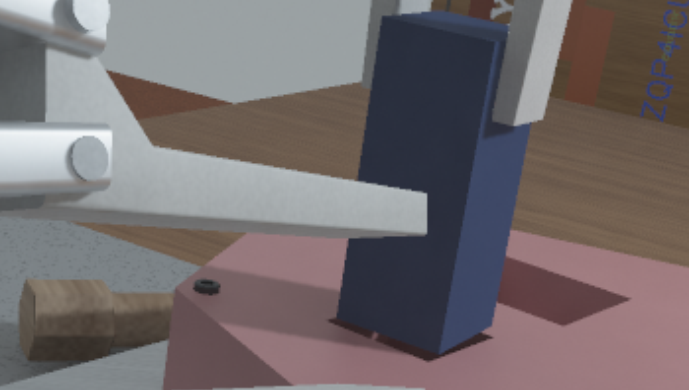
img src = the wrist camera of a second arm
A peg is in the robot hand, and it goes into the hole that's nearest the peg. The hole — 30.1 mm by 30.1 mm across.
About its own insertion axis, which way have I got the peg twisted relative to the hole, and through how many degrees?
Counterclockwise, through 5 degrees.

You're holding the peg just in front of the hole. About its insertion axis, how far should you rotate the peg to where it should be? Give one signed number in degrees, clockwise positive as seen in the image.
+5°

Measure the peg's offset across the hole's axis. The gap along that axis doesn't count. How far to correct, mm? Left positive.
0.8 mm

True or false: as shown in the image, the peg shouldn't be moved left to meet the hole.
False

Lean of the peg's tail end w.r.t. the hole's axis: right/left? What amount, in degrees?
Left, 1 deg

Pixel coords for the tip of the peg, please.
[415, 322]

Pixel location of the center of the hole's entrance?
[410, 329]

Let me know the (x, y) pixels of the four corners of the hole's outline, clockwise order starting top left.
[325, 320], [394, 299], [494, 337], [428, 362]

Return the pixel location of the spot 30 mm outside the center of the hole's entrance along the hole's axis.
[432, 211]

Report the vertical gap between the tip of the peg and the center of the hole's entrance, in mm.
1.7 mm

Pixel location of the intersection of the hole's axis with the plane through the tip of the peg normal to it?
[411, 322]

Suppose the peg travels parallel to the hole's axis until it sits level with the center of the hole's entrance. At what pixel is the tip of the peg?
[413, 328]
